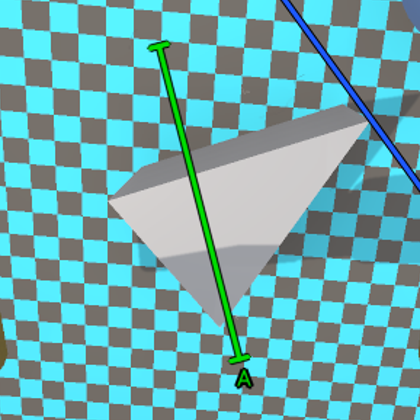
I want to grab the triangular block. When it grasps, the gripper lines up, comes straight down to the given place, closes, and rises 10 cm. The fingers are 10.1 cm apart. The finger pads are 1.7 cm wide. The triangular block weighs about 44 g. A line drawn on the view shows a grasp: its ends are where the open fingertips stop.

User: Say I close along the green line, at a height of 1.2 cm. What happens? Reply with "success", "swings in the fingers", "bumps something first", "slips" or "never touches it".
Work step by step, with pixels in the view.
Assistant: Open fingertips: (159, 46) and (239, 358)
Way in: clear.
The fingers overlap it by 2.4 cm from their tips.
Width at the pads: 4.1 cm
Once gripped, the pads press on it head-on.
Weight: about 44 g
Center of mass: (233, 199), 1.3 cm horizontally from the middle of where it's gripped
The pads can hold that.
Answer: success
